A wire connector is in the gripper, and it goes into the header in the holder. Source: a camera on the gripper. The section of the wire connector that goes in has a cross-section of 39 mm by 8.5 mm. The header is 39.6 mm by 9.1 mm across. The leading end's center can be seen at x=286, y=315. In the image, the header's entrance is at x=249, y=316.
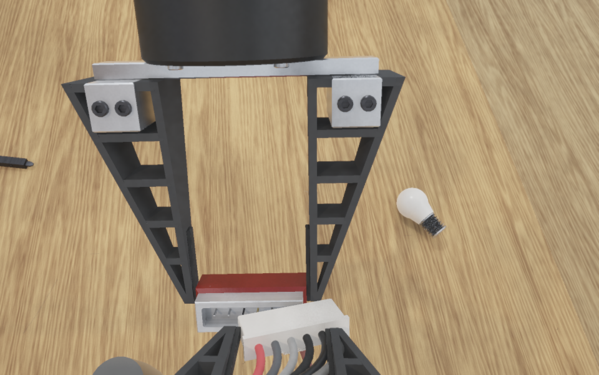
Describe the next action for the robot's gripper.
Tilt the wire connector's rear end 17.5 degrees left and 2.6 degrees away from the camera, pivoting on its leading end. Shift the wire connector 14.9 mm left and 6.3 mm away from the camera. Then push it straight in.

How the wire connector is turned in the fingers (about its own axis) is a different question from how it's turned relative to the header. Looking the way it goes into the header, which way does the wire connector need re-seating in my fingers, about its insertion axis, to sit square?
Clockwise

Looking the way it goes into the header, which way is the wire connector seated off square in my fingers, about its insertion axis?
Counterclockwise
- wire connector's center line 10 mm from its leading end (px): x=293, y=329
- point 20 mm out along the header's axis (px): x=243, y=346
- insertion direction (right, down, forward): [0.00, -0.27, 0.96]
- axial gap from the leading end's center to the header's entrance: 6.0 mm
